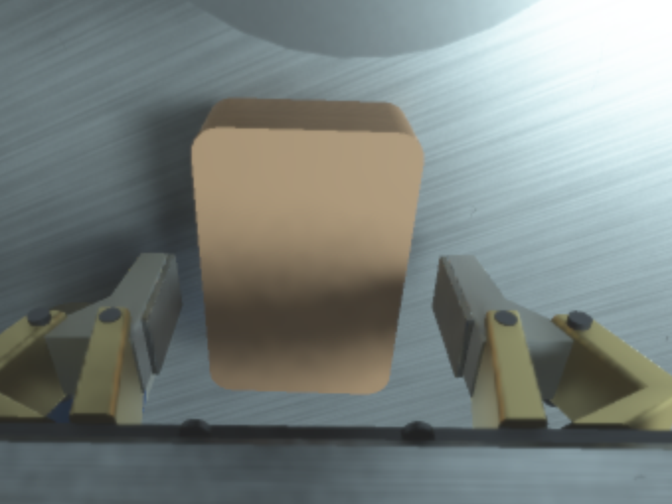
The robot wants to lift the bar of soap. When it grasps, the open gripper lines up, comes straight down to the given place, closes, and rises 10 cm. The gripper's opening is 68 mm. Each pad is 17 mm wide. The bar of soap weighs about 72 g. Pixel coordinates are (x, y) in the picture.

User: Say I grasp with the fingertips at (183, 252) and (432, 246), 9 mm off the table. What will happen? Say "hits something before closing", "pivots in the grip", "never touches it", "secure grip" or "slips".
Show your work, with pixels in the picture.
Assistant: Way in: clear.
The fingers overlap it by 14 mm from their tips.
Width at the pads: 50 mm
Once gripped, the pads press on it head-on.
Weight: about 72 g
Center of mass: (303, 256), 1 mm horizontally from the middle of where it's gripped
The pads can hold that.
Answer: secure grip
